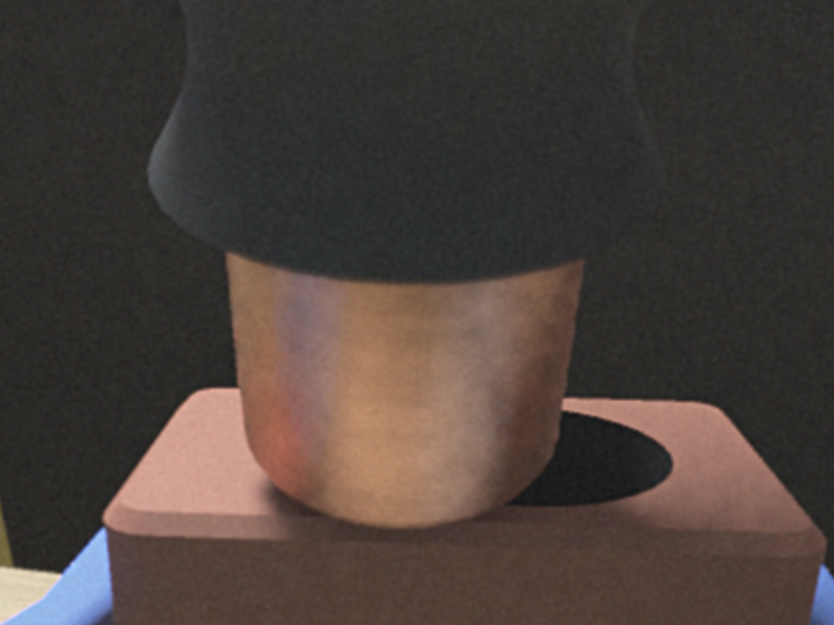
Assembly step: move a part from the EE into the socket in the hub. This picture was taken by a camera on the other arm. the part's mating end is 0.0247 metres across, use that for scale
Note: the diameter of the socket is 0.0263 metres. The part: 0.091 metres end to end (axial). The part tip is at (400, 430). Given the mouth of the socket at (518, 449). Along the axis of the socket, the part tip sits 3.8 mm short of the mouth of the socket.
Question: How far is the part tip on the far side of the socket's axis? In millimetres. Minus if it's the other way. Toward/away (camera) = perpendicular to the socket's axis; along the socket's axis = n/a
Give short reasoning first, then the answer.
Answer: Leading end at (400, 430), socket at (518, 449)
Gap along the axis ≈ 3.8 mm
Pushed straight in, it lands at (399, 475)
Its miss has a component of 31.3 px towards the camera
Scale that way ≈ 4.08 px/mm
Offset = 31.3 / 4.08 = 7.7 mm
=> -7.7

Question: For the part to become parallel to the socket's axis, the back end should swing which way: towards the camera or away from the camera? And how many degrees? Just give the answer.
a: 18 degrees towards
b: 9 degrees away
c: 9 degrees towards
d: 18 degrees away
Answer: d

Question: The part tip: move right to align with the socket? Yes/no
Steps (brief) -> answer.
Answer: Leading end at (400, 430), socket at (518, 449)
Gap along the axis ≈ 3.8 mm
Pushed straight in, it lands at (399, 475)
Its miss has a component of 117.5 px left
Scale that way ≈ 11.94 px/mm
Offset = 117.5 / 11.94 = 9.8 mm
=> yes

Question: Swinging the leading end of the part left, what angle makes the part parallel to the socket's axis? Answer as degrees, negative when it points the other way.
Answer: -1
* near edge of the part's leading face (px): (387, 527)
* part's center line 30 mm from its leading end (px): (410, 29)
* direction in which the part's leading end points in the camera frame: [-0.01, 0.73, 0.68]
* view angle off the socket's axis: 71 degrees
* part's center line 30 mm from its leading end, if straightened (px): (411, 7)
